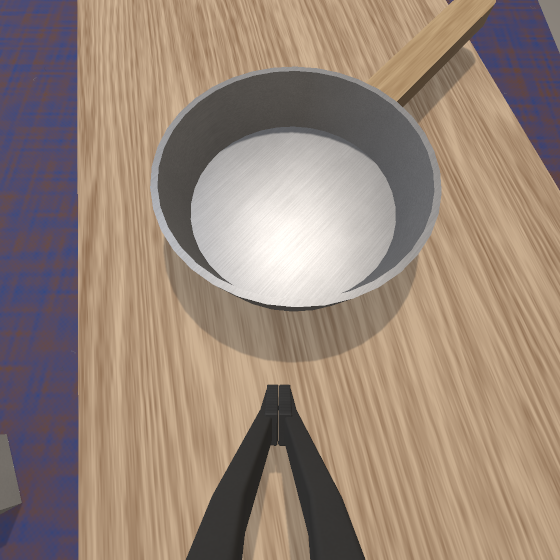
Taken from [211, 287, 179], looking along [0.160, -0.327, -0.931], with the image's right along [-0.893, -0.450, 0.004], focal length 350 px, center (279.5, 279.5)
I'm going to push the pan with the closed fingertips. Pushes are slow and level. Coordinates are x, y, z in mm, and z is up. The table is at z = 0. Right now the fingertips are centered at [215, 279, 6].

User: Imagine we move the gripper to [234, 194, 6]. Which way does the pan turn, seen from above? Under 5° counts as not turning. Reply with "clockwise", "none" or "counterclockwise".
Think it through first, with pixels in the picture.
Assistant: The push goes from [278, 398] to [317, 238].
In the picture, it goes mostly up.
The center of mass is at [305, 185]. Projected to the push's height, it's at [304, 192].
The push's line passes right of the center of mass.
Pushing up, right of the center of mass, turns it counterclockwise.
Answer: counterclockwise
